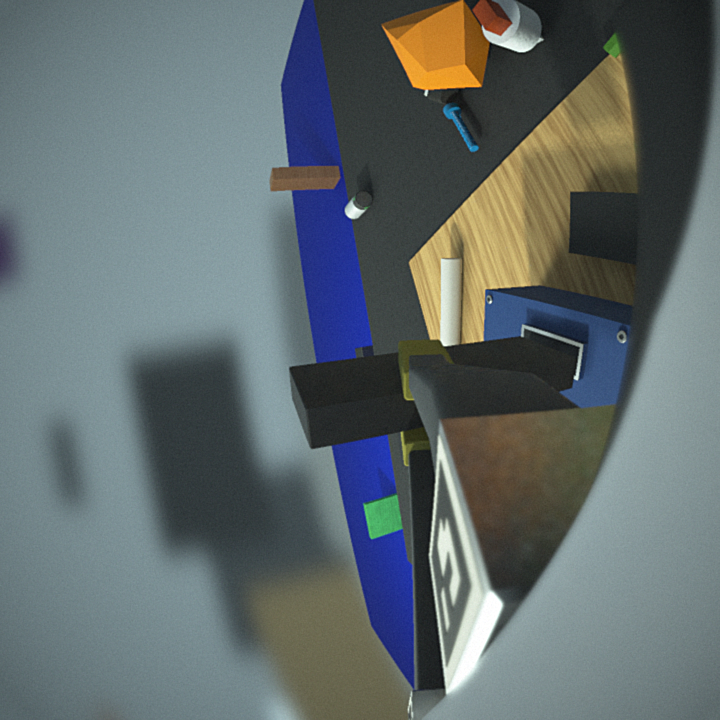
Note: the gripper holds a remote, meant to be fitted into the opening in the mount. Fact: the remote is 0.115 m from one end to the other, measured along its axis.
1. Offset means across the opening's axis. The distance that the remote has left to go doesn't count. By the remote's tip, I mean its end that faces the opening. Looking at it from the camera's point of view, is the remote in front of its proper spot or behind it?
front

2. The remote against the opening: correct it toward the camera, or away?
away

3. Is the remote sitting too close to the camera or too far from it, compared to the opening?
Too close

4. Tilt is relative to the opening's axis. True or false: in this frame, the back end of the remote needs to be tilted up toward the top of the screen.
False

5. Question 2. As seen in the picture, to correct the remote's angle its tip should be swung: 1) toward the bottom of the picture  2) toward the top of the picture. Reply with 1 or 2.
2

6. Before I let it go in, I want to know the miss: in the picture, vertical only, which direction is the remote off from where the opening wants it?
Down

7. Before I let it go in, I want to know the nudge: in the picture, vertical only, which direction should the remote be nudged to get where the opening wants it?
Up

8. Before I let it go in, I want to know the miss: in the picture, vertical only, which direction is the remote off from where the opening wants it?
Down

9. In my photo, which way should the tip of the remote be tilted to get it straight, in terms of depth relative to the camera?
Away from the camera

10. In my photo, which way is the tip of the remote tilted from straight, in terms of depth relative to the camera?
Toward the camera

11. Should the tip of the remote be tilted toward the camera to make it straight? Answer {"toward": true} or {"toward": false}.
{"toward": false}
